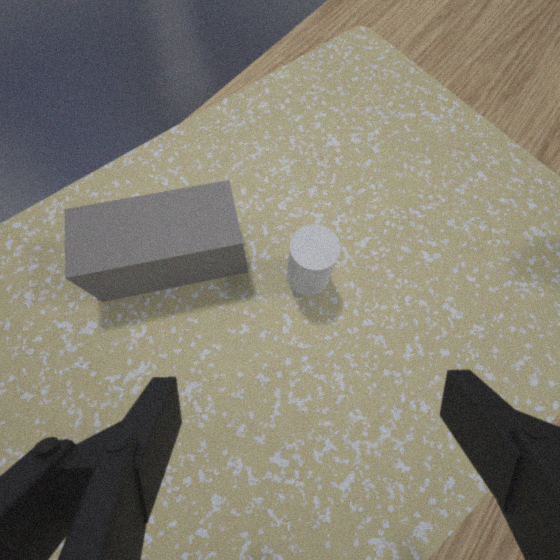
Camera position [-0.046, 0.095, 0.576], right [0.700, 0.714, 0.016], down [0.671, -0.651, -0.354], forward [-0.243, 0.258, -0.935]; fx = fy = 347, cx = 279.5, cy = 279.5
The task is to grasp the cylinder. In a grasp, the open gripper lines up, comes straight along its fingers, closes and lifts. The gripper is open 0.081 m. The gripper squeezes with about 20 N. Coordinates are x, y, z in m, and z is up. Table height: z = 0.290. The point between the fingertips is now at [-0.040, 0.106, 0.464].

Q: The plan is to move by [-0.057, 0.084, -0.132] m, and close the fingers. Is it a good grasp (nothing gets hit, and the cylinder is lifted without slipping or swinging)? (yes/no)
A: yes

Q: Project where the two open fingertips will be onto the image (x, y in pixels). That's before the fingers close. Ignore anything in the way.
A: [263, 267] and [368, 265]

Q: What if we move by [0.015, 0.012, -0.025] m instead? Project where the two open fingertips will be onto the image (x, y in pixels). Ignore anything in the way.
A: [248, 407] and [463, 401]

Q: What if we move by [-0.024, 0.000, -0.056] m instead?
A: [178, 366] and [348, 361]

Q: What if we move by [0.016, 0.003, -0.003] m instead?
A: [224, 433] and [489, 426]

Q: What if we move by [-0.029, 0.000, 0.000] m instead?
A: [123, 333] and [372, 328]
